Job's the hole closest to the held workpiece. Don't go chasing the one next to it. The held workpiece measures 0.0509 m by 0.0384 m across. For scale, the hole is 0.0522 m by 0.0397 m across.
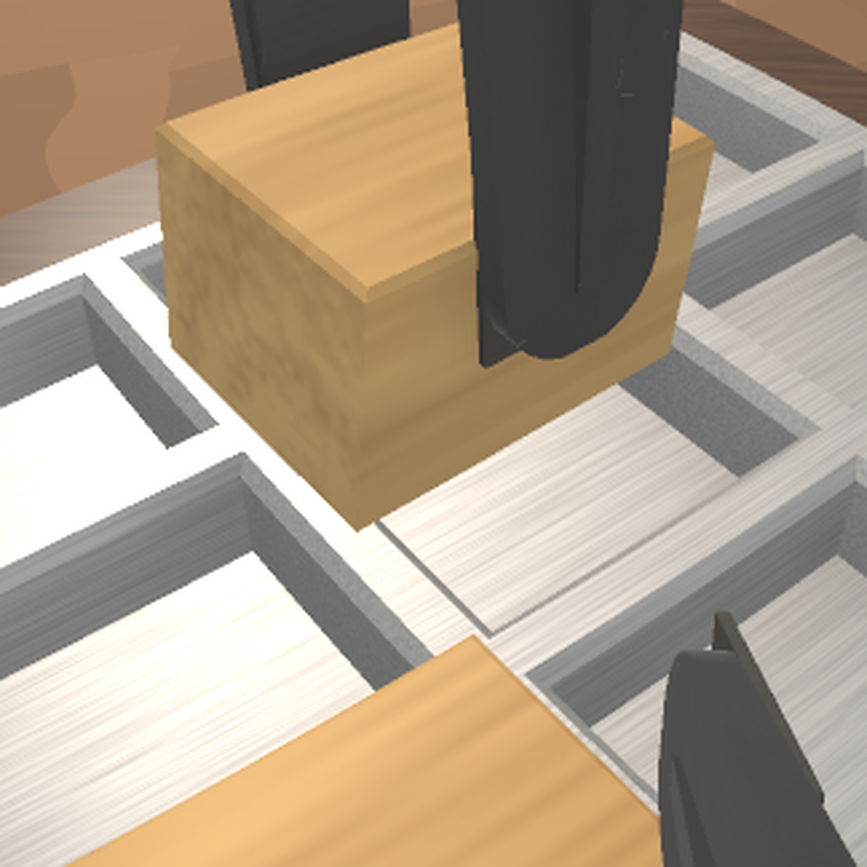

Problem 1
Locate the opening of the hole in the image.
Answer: (556,431)
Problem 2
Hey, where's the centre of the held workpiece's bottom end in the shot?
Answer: (422,355)
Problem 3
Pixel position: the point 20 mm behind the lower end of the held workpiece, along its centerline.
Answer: (432,226)
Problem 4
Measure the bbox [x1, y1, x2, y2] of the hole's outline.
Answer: [304, 285, 802, 620]
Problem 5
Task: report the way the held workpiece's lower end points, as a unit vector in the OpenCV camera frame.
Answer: [-0.08, 0.76, 0.65]
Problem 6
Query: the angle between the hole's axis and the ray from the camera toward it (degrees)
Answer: 47.3
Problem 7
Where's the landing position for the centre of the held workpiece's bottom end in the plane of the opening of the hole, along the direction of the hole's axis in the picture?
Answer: (424,417)
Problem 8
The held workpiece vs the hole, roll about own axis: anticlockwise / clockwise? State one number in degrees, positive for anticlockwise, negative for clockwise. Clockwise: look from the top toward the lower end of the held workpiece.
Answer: 4.0
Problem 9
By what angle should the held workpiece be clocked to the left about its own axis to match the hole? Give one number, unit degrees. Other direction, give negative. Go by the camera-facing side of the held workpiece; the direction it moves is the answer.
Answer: 4.0
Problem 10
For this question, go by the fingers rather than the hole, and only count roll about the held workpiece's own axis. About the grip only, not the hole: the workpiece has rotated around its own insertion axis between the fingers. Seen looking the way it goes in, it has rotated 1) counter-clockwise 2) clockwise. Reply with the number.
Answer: 1
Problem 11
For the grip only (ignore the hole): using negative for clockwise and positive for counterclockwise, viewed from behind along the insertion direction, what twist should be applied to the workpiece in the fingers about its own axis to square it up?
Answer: -4.2°
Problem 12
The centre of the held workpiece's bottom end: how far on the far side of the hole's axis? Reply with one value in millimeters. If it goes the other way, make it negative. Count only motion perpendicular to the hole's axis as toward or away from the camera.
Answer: 2.5
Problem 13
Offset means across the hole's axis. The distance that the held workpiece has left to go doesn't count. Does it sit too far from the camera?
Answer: Yes.
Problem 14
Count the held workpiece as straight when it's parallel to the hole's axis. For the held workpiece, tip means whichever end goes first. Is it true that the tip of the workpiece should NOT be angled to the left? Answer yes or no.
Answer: yes
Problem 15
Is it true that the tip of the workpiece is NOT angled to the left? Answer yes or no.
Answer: no
